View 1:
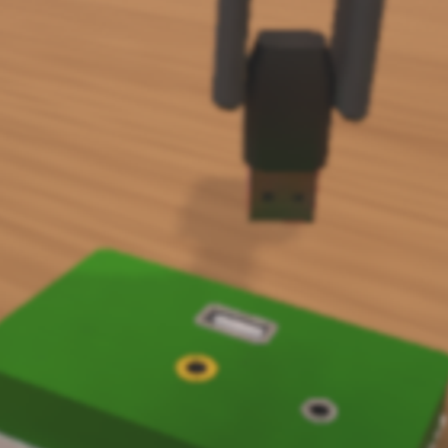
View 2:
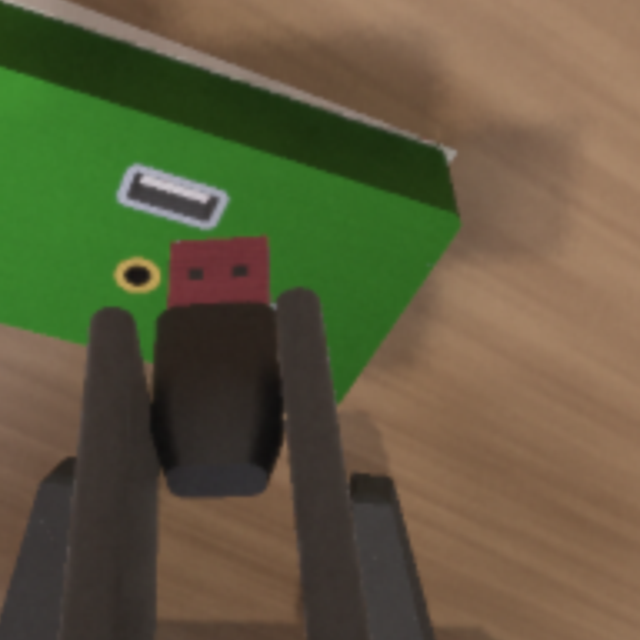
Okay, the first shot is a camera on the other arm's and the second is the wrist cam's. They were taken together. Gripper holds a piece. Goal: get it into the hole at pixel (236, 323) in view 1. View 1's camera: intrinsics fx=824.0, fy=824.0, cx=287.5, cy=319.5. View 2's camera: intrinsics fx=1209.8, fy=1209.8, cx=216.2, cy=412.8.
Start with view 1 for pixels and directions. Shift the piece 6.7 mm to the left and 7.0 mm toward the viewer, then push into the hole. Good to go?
No. Tilt the piece's back end 8° away from the viewer, pivoting on its tip. Turn it 27° clockwise, as seen from its back end. Then make that move, and slide it straight in.
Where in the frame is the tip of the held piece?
(280, 216)
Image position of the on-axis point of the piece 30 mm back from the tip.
(290, 58)
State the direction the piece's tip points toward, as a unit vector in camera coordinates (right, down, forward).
[-0.06, 0.74, 0.67]
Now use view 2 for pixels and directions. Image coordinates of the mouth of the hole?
(172, 197)
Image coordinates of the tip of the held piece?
(220, 249)
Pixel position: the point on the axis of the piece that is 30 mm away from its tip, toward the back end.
(216, 456)
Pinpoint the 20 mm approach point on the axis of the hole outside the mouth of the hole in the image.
(169, 296)
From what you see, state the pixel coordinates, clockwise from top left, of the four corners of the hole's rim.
(135, 171), (220, 197), (208, 222), (124, 197)
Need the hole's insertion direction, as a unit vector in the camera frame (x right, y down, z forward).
[0.00, -0.74, 0.67]
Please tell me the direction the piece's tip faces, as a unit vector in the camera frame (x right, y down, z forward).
[0.01, -0.83, 0.56]
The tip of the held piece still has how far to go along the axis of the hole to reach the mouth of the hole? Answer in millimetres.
19.4 mm
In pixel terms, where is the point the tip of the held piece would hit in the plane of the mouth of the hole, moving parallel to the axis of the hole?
(219, 154)
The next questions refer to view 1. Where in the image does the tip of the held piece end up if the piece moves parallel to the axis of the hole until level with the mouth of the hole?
(273, 305)
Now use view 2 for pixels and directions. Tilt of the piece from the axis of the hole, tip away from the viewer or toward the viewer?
toward
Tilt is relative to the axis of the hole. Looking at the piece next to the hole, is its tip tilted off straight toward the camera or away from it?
Its tip is tilted off toward the camera.
